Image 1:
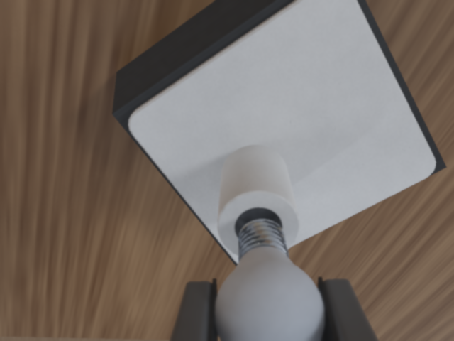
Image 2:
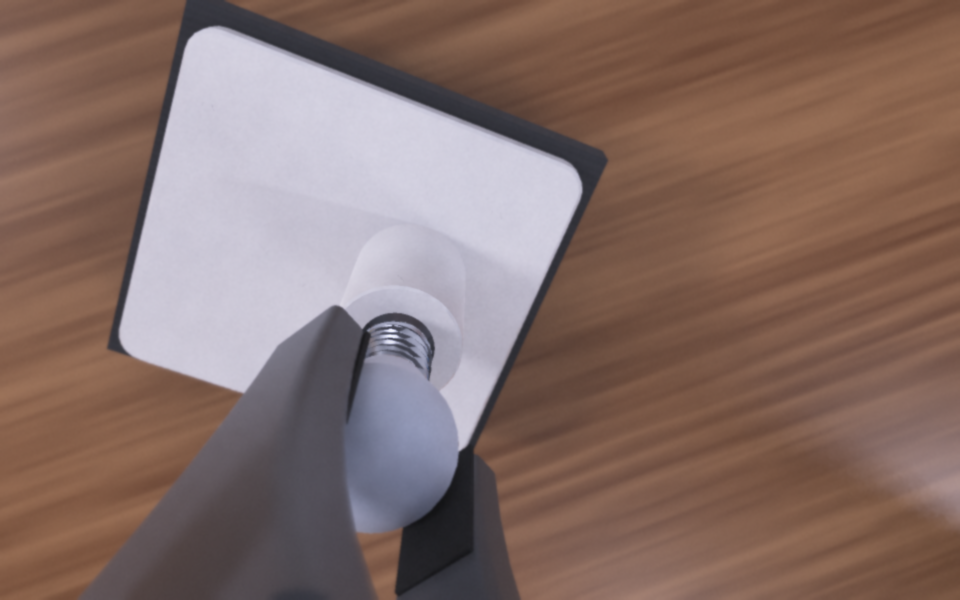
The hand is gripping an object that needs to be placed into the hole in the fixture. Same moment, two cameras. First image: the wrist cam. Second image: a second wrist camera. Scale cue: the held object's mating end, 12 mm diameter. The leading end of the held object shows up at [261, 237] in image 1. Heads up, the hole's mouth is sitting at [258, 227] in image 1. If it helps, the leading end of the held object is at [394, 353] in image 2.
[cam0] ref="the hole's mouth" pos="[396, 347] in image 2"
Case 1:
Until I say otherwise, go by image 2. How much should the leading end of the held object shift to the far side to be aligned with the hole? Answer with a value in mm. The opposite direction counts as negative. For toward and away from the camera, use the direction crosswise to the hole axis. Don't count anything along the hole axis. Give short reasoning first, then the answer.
Image 2: leading end at [394, 353], hole at [396, 347]
Image 1: leading end at [261, 237], hole at [258, 227]
Let g be the gap along the axis, d the offset away from image 2's camera, and s the offset to the right in image 2
s ≈ 0.0 mm
In image 2 it looks 0.9 mm out along the axis: 0.47 g + 0.88 d = 0.9
In image 1 it looks 2.5 mm out along the axis: 0.56 g - 0.66 d + 0.5 s = 2.5
Solving: g = 3.5 mm, d = -0.8 mm
Final answer: 0.8
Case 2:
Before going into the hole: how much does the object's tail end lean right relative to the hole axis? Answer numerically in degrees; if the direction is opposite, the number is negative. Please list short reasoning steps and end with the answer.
Leading end at [394, 353]
30 mm back along its center line: [370, 467]
If it were straight, that would be at [371, 468]
The difference has a component of 1.3 px left
At about 8.23 px/mm, that's 1.3 / 8.23 = 0.2 mm
Its tail end leans asin(0.2 / 30) = 0° that way
Final answer: 0
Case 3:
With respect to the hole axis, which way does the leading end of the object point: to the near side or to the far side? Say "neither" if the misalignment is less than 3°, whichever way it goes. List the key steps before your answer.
If it were straight, the object would be seen about 29° from end-on
It's seen about 28° from end-on
Its tail end leans 29 - 28 = 1° to the near side, so its leading end points to the far side
Final answer: neither
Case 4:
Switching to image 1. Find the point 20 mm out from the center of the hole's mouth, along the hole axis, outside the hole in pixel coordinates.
[262, 280]
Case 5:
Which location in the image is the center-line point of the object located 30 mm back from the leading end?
[270, 332]
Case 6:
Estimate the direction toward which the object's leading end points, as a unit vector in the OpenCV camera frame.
[0.02, -0.44, 0.90]
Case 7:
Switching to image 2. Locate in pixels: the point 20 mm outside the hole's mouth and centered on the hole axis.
[382, 415]
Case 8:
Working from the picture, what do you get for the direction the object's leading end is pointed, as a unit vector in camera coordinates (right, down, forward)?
[0.00, -0.41, 0.91]
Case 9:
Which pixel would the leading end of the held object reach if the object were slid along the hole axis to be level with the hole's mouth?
[396, 342]
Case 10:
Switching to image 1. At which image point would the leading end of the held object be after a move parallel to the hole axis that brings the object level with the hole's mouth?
[260, 229]
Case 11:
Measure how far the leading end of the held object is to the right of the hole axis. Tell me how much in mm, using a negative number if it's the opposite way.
0.5
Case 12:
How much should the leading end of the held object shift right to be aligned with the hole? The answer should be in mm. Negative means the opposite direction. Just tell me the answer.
-0.5
